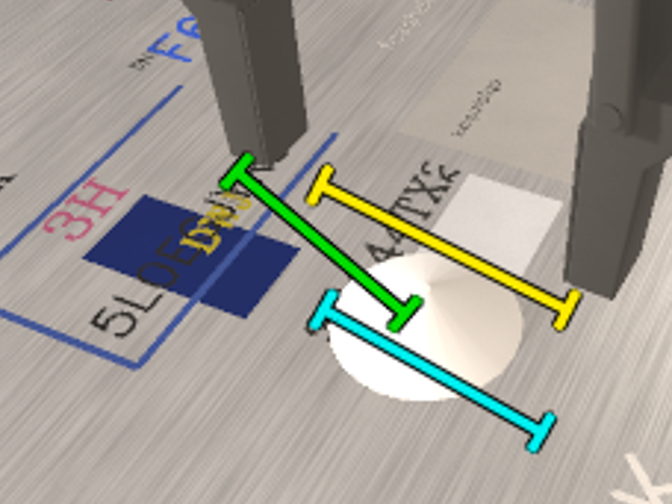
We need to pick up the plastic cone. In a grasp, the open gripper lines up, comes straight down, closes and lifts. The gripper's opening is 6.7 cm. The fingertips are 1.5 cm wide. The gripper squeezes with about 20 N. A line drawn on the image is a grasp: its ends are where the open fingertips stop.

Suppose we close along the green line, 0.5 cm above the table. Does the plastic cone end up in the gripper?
No.
